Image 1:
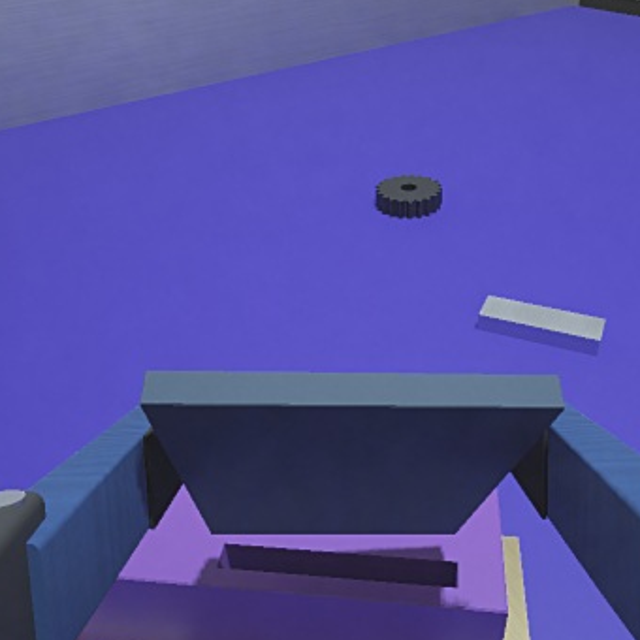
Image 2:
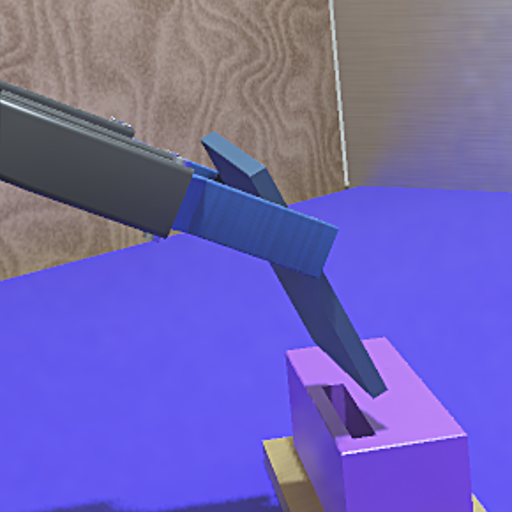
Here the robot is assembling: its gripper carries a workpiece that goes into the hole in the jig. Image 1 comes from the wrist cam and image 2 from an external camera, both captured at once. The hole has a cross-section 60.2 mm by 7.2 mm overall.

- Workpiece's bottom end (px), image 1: [334, 523]
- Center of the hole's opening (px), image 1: [336, 564]
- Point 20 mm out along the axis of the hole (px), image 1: [331, 513]
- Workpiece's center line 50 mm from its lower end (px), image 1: [344, 455]
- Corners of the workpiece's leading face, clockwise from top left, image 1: [213, 512], [452, 513], [454, 534], [211, 534]
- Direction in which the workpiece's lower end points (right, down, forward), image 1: [-0.04, 0.51, 0.86]
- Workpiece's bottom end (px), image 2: [349, 365]
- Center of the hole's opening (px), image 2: [347, 409]
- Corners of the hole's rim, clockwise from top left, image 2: [321, 386], [343, 383], [376, 435], [352, 439]
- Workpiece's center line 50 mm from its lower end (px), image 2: [275, 231]
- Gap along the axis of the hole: 14.0 mm
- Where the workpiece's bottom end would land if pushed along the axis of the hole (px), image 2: [353, 408]
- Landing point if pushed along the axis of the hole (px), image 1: [337, 558]
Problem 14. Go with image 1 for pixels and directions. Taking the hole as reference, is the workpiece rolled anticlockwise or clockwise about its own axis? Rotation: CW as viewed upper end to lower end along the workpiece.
Anticlockwise
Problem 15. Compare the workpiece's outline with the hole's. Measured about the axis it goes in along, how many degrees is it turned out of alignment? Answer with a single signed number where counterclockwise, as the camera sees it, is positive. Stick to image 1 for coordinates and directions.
+7.6 degrees
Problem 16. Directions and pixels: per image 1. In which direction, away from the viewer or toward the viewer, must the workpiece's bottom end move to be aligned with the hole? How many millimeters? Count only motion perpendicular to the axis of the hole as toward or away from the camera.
Toward, 1.7 mm
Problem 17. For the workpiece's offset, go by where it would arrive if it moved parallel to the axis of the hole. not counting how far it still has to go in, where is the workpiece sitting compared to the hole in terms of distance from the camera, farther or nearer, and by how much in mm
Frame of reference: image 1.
farther, 1.7 mm
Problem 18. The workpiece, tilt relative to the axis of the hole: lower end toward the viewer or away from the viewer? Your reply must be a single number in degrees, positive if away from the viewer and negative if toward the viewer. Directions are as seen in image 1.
+24.2
